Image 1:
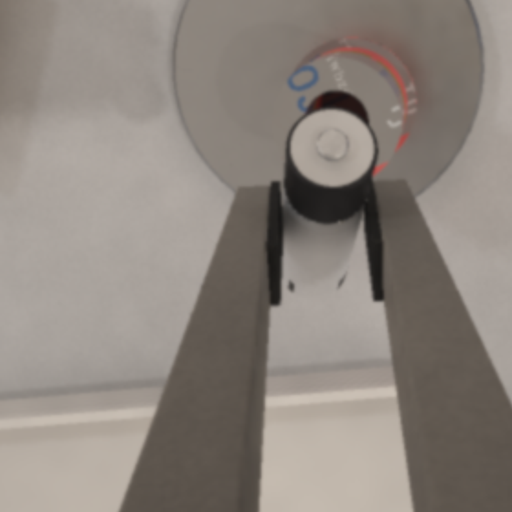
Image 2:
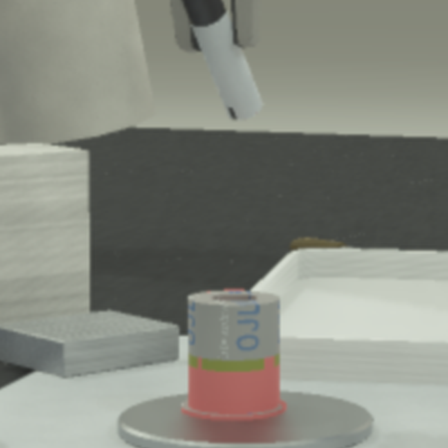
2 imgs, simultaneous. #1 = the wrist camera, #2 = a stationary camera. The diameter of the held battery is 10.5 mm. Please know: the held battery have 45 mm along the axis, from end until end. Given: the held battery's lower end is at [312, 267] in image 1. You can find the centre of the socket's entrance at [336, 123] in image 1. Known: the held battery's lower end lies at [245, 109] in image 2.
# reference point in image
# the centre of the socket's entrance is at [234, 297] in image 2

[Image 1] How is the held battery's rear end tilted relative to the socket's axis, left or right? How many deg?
right, 9°

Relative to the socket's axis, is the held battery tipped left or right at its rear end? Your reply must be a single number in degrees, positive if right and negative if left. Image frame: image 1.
9

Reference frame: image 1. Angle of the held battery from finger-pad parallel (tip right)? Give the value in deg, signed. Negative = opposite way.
-4

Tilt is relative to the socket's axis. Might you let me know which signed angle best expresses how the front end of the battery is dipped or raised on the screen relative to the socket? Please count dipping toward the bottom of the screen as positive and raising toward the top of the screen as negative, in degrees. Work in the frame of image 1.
+34°

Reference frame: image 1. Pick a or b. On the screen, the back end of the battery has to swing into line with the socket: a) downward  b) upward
a

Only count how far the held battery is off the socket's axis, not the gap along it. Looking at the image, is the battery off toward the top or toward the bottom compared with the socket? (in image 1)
It's off toward the bottom of the image.

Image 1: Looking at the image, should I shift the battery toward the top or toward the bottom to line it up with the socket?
Shift it toward the top of the image.
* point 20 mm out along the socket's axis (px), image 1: [324, 138]
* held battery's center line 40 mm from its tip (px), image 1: [329, 161]
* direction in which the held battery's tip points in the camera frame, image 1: [-0.03, 0.32, 0.95]
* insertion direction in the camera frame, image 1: [0.14, -0.26, 0.96]
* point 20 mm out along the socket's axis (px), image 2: [234, 227]
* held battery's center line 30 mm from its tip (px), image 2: [211, 25]
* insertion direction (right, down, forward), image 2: [-0.03, 0.99, 0.15]
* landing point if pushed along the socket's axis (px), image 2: [244, 289]
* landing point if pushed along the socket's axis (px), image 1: [344, 197]

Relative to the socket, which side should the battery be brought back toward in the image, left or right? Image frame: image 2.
Left

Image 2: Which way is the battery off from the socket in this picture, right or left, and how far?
Right, 2.9 mm
